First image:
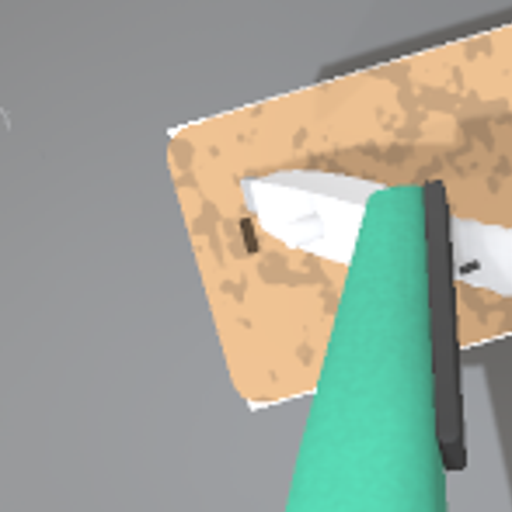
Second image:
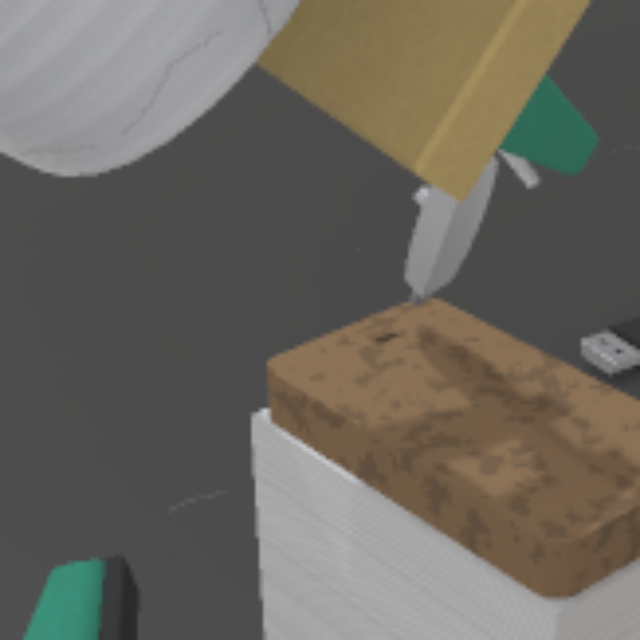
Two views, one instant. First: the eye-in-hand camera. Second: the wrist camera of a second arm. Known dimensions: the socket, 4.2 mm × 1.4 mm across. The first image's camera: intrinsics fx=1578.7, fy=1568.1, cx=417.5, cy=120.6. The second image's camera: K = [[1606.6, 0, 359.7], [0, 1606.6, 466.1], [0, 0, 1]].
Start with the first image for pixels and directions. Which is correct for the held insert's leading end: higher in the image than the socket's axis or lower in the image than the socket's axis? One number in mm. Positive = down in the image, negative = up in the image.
-5.1
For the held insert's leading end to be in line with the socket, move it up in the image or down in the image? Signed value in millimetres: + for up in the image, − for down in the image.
-5.1
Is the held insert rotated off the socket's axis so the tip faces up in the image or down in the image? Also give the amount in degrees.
5° up
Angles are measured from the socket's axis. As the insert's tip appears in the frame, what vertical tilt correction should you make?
Tip tilted down
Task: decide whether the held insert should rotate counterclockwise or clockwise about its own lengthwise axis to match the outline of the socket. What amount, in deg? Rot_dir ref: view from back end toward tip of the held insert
2° counterclockwise
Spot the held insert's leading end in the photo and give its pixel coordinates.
[247, 192]
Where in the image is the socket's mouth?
[249, 235]
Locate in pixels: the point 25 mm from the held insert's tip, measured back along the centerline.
[351, 220]
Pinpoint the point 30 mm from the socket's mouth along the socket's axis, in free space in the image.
[184, 249]
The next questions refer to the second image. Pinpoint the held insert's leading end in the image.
[420, 300]
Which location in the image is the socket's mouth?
[386, 338]
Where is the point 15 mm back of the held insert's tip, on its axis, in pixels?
[438, 251]
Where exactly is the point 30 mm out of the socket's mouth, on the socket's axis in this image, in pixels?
[385, 148]
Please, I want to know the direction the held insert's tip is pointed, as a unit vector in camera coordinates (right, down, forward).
[-0.13, 0.36, 0.93]
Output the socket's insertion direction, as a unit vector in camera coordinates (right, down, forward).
[0.02, 0.84, 0.55]
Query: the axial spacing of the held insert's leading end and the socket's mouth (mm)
5.6
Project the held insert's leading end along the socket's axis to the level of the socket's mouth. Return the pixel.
[420, 333]
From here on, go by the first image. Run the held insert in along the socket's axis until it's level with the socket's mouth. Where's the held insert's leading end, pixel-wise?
[257, 191]
